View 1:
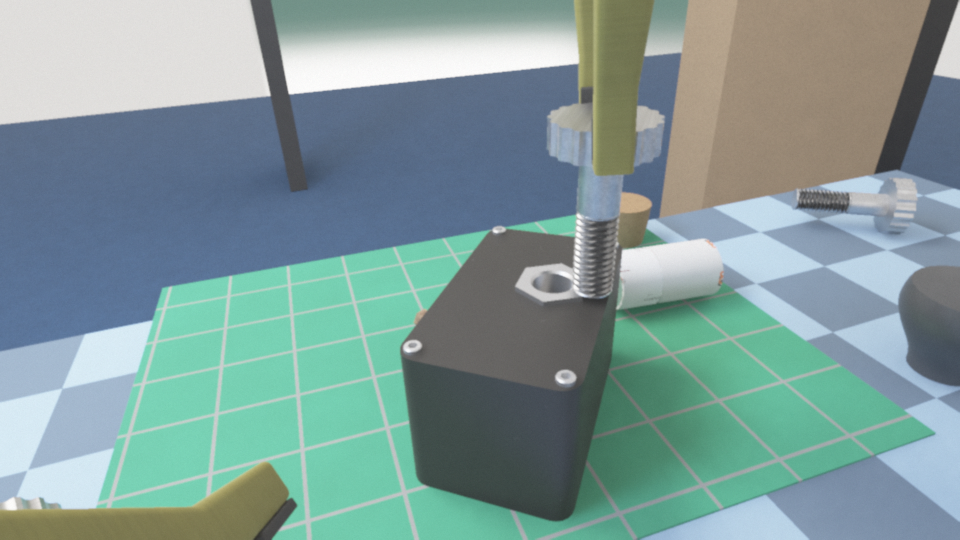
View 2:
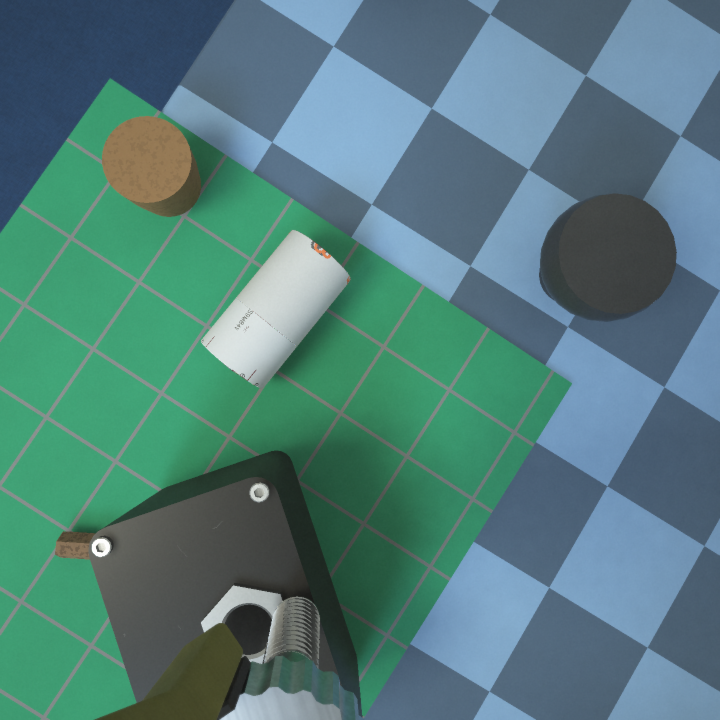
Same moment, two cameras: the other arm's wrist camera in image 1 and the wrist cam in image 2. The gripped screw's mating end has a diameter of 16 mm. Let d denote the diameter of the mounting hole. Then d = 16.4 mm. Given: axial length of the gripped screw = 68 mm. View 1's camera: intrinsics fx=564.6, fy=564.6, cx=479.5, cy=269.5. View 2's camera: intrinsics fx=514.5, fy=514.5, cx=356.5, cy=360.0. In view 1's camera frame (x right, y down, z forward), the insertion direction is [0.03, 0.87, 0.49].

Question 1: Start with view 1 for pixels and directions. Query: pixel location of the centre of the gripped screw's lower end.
(592, 288)
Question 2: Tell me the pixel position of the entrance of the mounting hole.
(552, 281)
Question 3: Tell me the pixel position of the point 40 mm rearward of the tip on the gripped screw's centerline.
(599, 194)
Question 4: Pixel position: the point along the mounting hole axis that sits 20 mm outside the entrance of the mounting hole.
(554, 237)
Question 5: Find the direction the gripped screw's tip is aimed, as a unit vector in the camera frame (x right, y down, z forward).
[0.04, 0.86, 0.51]
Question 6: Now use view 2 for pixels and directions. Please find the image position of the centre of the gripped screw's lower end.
(296, 619)
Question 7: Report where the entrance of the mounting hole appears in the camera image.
(248, 631)
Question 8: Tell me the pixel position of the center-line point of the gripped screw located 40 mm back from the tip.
(286, 695)
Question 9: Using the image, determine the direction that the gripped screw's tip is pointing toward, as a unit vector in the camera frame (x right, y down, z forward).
[-0.06, 0.02, 1.00]
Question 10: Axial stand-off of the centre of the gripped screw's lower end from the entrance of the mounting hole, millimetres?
0.3 mm
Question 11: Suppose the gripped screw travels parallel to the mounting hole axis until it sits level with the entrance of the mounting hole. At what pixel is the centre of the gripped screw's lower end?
(296, 618)
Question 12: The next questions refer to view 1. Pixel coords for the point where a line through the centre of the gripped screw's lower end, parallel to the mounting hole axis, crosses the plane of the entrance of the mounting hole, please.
(591, 289)
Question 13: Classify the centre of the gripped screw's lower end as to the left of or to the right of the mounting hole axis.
right
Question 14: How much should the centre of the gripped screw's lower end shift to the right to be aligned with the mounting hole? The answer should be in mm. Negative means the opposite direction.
-15.6
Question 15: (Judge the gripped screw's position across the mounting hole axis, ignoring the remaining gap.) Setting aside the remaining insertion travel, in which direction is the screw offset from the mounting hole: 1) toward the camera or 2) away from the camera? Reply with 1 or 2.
1
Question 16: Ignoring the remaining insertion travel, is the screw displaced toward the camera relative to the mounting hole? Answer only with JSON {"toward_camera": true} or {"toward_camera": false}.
{"toward_camera": true}
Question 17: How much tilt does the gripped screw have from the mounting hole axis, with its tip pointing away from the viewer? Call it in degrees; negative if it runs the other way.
1
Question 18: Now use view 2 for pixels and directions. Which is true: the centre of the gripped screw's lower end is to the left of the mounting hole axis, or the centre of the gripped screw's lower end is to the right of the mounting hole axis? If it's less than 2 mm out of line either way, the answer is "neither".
right
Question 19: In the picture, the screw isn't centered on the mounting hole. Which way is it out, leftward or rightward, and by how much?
Rightward, 14.5 mm
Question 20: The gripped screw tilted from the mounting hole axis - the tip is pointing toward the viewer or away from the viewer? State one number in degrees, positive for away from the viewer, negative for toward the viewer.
-1
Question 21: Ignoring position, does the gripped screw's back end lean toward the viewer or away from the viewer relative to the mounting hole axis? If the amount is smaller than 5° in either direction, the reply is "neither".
neither
